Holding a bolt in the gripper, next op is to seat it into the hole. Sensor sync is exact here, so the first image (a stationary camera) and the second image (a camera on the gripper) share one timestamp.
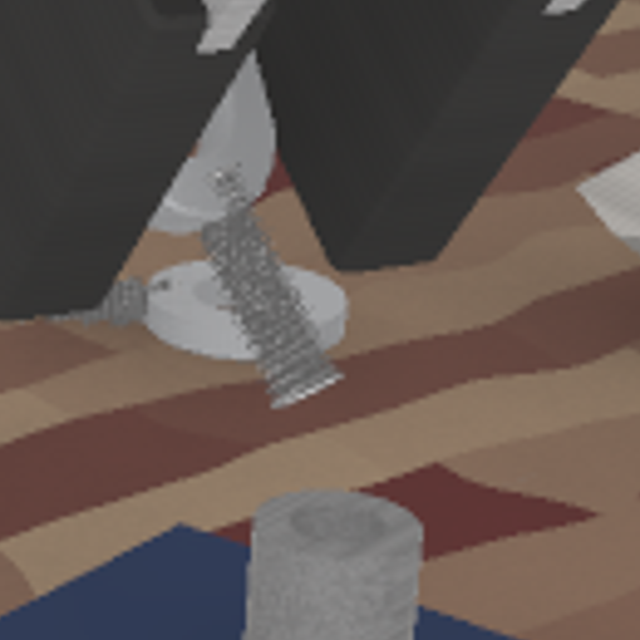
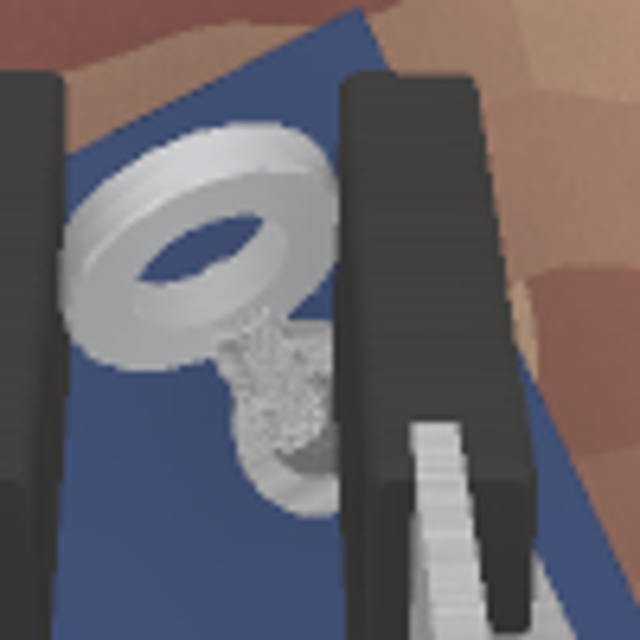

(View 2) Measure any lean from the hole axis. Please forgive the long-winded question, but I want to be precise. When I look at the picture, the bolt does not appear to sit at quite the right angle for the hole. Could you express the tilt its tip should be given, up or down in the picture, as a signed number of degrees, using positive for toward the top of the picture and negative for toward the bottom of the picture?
+30°

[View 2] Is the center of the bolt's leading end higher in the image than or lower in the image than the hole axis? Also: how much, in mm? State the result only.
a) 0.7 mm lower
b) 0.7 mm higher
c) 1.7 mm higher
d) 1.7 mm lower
c

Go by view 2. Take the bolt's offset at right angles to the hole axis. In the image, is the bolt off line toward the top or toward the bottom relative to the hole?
Toward the top

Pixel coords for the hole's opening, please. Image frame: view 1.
(337,523)

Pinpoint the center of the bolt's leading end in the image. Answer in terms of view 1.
(308,393)

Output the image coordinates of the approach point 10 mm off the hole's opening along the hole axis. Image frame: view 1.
(349,376)

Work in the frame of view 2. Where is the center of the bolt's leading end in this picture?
(291,411)

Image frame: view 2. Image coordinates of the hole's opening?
(314,424)

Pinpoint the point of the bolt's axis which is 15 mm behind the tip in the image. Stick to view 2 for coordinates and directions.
(227,296)

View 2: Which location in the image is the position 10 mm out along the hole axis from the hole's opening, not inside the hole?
(320,445)

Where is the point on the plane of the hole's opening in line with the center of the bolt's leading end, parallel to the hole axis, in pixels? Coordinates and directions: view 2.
(286,394)

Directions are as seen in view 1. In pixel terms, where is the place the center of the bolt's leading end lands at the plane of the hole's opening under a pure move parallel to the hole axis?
(298,517)

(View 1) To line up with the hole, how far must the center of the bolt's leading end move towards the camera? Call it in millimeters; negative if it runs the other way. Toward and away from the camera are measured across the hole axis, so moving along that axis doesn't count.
0.5
